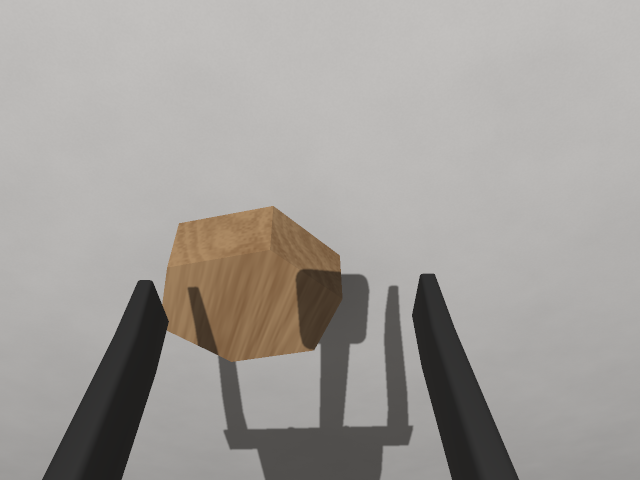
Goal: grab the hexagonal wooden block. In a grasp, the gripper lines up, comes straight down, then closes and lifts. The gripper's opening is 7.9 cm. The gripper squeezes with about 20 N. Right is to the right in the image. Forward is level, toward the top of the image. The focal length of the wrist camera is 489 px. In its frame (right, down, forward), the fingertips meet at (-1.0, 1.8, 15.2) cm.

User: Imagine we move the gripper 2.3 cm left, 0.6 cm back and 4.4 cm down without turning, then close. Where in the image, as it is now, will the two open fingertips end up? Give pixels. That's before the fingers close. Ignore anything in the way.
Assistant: (128, 220) and (334, 216)

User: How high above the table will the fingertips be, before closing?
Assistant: 1.4 cm

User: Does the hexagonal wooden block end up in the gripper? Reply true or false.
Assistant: false

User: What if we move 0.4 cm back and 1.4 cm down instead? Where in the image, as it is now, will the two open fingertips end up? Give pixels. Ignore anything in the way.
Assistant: (172, 277) and (407, 272)

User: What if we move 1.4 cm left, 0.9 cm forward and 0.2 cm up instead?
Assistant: (107, 289) and (374, 283)

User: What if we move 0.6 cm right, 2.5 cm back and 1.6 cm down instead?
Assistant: (202, 308) and (416, 303)

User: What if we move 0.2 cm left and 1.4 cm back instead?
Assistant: (165, 328) and (404, 322)

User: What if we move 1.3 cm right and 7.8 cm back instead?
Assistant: (233, 414) and (419, 410)

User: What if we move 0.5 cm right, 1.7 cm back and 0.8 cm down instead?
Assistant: (193, 315) and (421, 309)

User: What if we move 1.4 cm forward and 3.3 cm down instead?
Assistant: (171, 198) and (406, 192)
